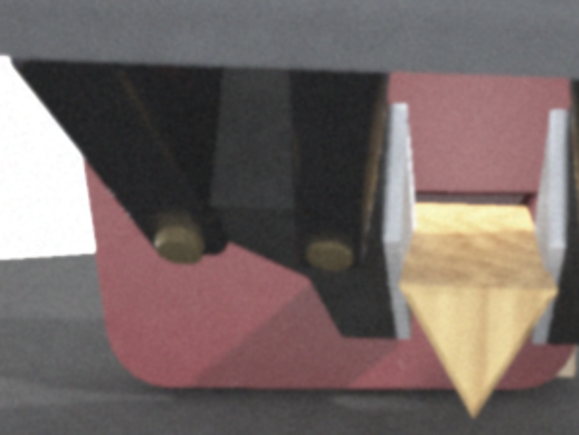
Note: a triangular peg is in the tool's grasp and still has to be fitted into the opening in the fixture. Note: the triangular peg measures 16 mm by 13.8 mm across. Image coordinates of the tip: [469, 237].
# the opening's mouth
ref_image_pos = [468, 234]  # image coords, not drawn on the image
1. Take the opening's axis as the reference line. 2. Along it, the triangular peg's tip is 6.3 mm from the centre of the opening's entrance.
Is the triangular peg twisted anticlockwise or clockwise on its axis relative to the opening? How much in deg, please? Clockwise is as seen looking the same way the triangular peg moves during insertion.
1.5° clockwise
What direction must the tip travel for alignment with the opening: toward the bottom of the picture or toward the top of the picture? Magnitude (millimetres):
0.1 mm down
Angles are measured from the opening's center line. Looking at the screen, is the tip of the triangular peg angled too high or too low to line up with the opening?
Too high
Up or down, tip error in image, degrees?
Up 5.2°
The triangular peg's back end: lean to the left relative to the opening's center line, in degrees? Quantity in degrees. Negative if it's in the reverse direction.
-0.5
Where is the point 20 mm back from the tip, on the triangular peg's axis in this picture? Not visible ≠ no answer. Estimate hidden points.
[472, 268]
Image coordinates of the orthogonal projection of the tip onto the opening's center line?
[469, 238]
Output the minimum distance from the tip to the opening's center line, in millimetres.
0.2
